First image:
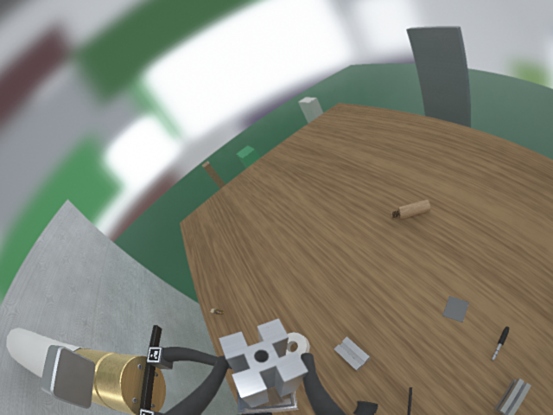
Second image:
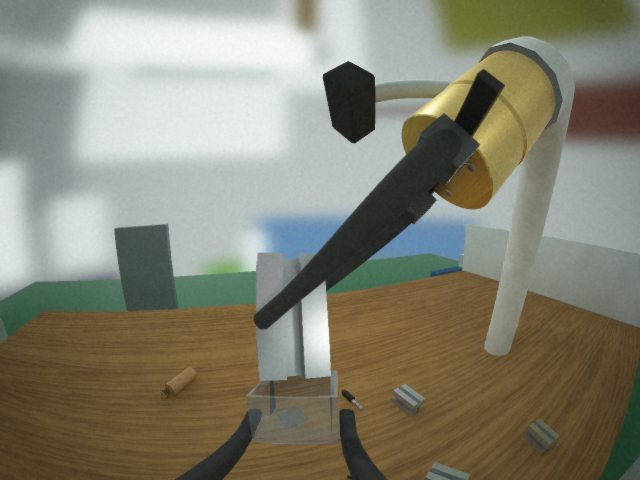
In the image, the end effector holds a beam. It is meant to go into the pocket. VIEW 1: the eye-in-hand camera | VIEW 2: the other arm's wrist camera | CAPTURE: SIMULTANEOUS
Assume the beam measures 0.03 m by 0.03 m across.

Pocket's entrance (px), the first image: (264, 385)
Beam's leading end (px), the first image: (264, 379)
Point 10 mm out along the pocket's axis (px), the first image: (262, 382)
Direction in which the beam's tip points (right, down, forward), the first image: [-0.02, 0.82, 0.57]
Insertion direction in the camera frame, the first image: [0.11, 0.81, 0.57]
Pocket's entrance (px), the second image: (297, 382)
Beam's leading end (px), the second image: (290, 373)
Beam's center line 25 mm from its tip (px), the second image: (288, 322)
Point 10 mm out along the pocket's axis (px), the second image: (295, 363)
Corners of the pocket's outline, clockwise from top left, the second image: (272, 373), (330, 372), (329, 393), (256, 393)
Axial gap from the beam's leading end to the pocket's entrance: 4.4 mm
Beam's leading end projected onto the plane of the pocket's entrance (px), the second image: (291, 382)
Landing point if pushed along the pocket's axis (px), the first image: (265, 381)

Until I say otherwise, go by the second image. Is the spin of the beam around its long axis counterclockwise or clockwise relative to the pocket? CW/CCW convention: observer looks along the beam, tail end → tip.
Counterclockwise

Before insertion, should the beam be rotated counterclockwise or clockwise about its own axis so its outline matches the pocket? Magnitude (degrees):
18.2° clockwise

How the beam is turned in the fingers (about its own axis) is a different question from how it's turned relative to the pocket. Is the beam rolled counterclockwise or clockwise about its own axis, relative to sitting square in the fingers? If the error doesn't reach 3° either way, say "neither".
Counterclockwise

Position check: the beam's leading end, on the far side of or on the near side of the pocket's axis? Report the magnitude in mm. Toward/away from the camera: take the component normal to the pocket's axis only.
1.5 mm to the far side

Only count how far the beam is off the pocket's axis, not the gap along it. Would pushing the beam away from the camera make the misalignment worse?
Yes

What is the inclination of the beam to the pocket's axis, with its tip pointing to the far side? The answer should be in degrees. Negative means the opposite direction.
-7.0

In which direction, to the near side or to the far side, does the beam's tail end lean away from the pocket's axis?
Far side

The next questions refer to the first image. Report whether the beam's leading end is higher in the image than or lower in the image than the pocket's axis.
Higher

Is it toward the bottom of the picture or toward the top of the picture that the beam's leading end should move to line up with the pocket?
Down
